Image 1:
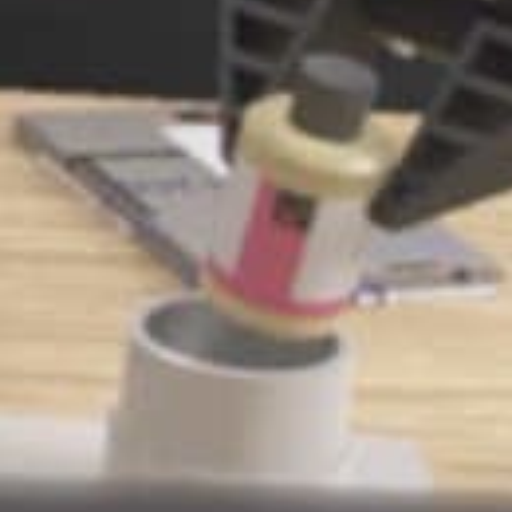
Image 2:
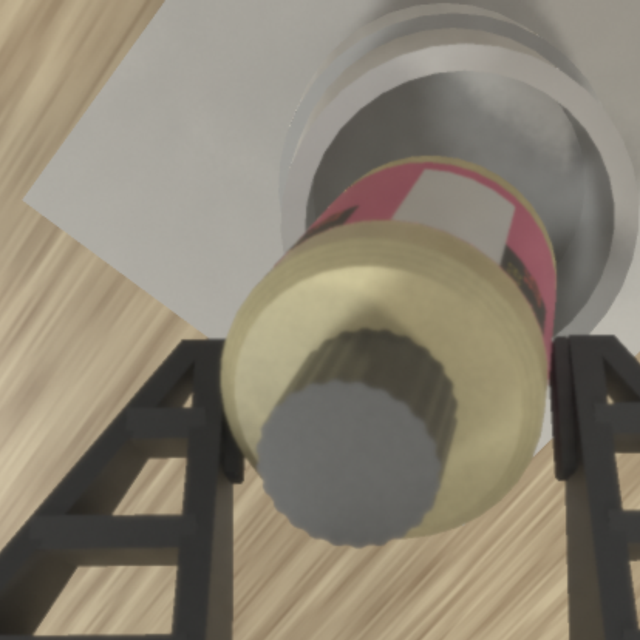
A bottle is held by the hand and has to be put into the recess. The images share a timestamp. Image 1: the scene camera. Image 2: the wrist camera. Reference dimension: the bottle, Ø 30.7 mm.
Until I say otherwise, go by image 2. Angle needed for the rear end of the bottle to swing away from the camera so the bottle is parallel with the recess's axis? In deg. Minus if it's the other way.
3
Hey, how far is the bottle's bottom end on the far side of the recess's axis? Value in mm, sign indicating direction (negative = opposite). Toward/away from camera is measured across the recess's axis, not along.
2.9
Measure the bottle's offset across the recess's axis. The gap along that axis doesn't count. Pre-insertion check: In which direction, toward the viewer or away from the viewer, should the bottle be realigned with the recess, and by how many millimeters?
Toward the viewer, 2.9 mm
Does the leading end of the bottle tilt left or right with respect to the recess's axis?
Right
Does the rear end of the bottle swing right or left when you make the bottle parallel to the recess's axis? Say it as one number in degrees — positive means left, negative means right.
-11
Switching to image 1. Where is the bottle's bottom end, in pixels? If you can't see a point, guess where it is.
(271, 305)
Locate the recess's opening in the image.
(241, 333)
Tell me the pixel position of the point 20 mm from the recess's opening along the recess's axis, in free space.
(252, 241)
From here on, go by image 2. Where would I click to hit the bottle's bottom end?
(434, 273)
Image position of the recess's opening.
(459, 229)
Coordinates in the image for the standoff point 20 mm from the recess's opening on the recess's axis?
(473, 276)
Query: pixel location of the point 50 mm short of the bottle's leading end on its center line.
(354, 451)
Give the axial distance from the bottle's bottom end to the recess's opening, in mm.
6.6 mm
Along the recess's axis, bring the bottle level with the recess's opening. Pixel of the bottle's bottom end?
(431, 257)
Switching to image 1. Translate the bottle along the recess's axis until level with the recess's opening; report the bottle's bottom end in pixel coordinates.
(267, 335)
